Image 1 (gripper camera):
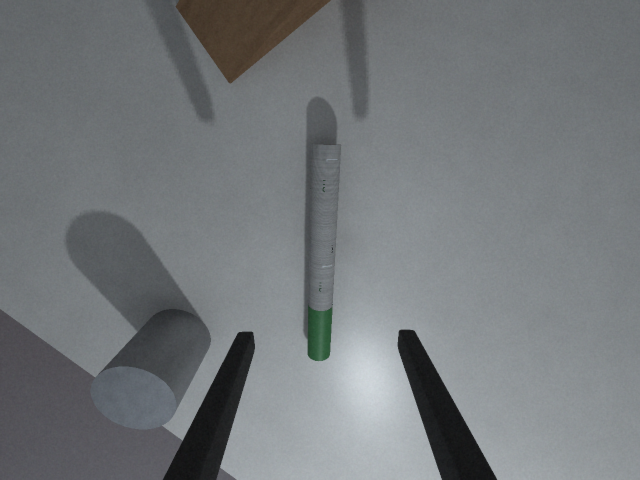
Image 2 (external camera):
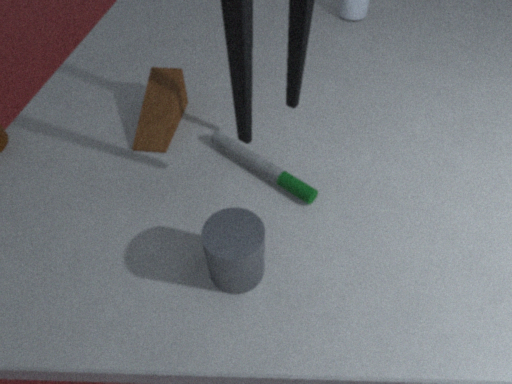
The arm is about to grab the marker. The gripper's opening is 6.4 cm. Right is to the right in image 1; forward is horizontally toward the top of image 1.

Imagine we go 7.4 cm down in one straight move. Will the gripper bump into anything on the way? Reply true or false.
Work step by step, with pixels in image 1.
Path of the gripper's tip: (325, 339) to (324, 267)
Height above the table: 6.7 cm to -0.7 cm
After 6.8 cm, a finger hits the table at (373, 265).
Answer: true
